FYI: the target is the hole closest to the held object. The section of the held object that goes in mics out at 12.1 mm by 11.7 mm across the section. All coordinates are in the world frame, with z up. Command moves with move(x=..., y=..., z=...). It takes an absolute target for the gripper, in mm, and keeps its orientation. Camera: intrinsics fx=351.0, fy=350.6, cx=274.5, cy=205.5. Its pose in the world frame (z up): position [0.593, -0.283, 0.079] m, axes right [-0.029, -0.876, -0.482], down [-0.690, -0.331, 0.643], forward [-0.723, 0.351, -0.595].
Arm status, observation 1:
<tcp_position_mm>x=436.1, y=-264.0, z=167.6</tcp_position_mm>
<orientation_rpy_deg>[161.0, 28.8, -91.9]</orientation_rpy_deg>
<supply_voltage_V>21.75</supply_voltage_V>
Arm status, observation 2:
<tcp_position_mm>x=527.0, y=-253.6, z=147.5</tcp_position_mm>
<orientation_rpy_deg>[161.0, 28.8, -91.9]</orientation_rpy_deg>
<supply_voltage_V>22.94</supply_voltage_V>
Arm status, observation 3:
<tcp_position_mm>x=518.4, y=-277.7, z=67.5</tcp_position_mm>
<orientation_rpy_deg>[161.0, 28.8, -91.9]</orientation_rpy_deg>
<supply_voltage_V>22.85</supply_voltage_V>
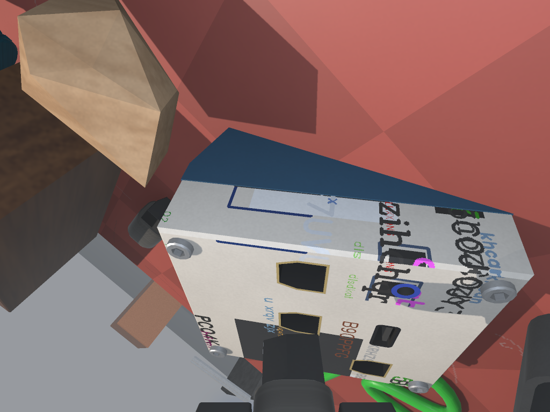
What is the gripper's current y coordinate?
-277.7 mm

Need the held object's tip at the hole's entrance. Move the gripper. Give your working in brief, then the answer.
Now at x=518.4, y=-277.7, z=67.5
Move by x=0.0, y=6.3, z=-18.8
x: 518.4 + 0.0 = 518.4
y: -277.7 + 6.3 = -271.4
z: 67.5 - 18.8 = 48.7
Answer: move(x=518.4, y=-271.4, z=48.7)

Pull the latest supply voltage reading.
22.85 V

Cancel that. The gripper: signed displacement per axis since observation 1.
x=82.3, y=-13.7, z=-100.1
